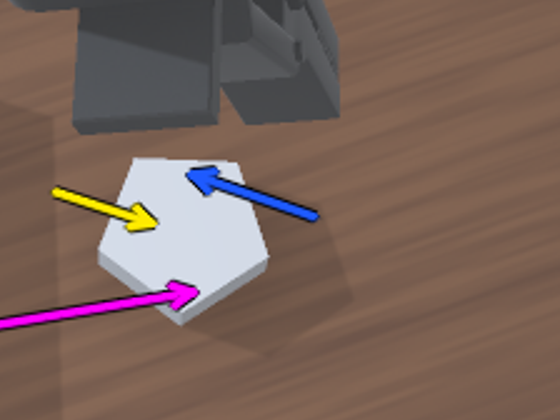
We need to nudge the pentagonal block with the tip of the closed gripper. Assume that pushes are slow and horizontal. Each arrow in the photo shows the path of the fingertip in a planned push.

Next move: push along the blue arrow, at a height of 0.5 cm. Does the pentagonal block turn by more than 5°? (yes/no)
yes
